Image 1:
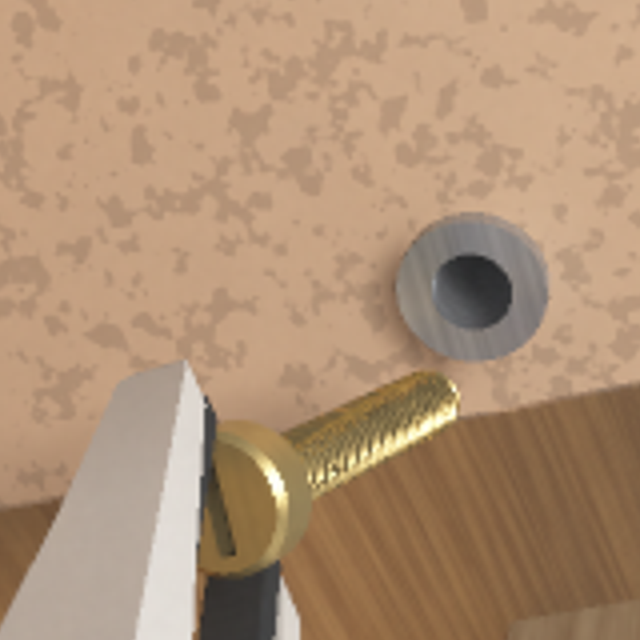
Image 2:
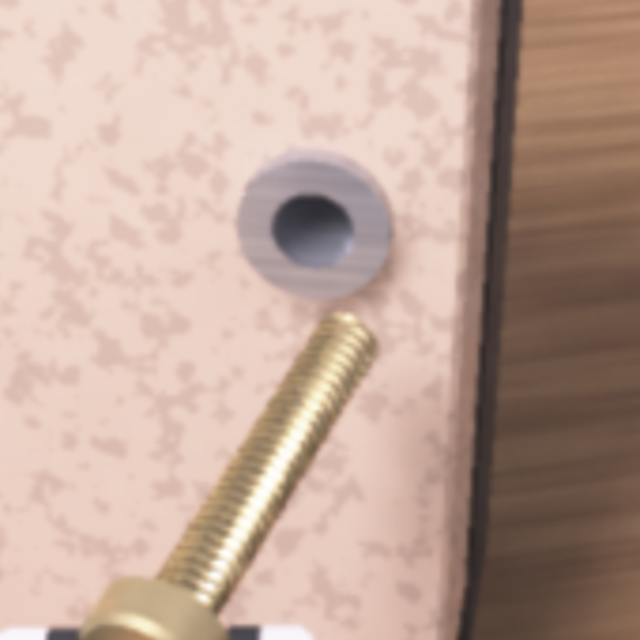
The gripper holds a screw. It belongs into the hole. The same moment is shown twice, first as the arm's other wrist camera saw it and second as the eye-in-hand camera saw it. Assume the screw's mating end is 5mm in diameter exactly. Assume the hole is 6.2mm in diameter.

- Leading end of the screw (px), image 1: [430, 400]
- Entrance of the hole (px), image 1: [471, 292]
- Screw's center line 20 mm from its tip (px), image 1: [309, 460]
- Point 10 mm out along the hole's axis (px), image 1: [455, 345]
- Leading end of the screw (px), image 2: [349, 338]
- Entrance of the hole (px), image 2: [312, 231]
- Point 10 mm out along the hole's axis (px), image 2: [291, 298]
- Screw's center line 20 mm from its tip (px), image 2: [229, 530]
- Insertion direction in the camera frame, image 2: [0.14, -0.58, 0.80]
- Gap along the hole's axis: 1.0 cm
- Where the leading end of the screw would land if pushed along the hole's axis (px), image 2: [366, 273]
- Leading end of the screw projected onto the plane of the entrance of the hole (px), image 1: [446, 348]
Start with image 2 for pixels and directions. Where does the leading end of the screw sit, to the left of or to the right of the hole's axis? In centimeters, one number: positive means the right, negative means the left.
0.5
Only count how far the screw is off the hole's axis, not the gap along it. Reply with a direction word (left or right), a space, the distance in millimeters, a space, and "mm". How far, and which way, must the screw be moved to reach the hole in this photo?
left 5 mm
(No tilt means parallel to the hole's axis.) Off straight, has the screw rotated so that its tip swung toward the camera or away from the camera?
Toward the camera
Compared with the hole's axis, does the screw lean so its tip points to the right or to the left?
Right
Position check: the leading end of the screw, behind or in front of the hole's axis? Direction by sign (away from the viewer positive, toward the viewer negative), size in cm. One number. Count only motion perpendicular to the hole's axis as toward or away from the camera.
0.2
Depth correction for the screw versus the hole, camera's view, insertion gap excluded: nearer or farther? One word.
nearer
